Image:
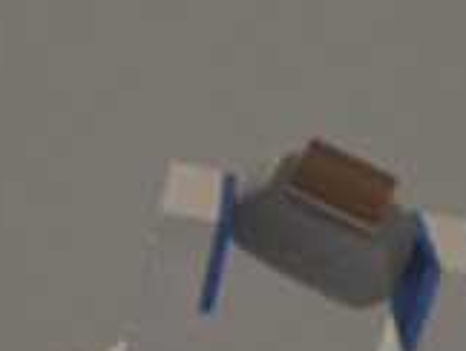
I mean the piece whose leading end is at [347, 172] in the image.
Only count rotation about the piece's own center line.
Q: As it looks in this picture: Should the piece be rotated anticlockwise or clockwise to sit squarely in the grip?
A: anticlockwise

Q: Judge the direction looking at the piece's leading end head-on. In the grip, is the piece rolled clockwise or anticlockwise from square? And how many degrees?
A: clockwise, 18°
